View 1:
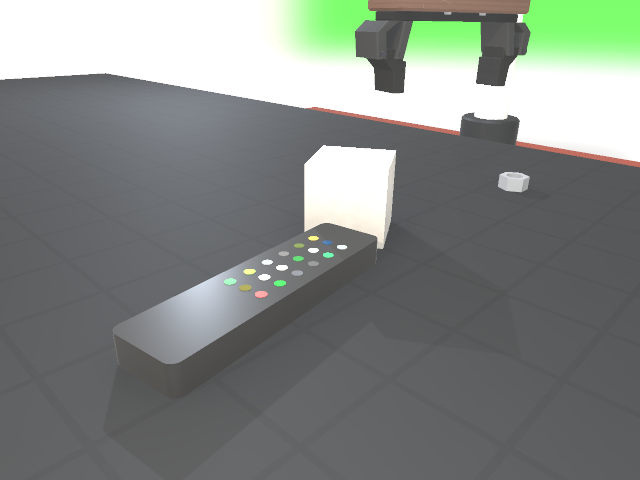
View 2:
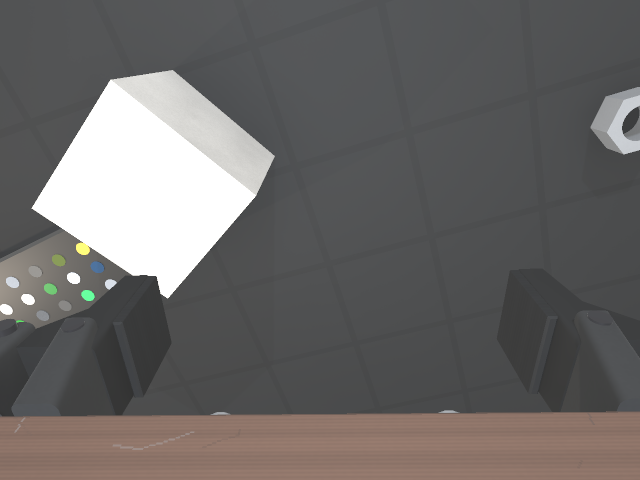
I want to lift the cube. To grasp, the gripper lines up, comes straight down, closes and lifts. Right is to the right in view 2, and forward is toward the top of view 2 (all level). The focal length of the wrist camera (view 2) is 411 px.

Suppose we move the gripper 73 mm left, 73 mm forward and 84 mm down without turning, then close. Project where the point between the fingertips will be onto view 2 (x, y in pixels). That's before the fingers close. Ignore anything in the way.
(145, 28)

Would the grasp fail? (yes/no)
yes
